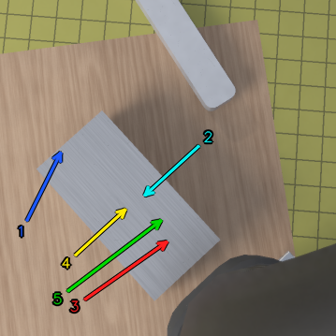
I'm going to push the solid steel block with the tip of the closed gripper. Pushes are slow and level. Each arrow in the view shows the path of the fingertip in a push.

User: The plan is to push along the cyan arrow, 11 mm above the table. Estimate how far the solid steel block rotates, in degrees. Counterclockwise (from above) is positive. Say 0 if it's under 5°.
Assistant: 0
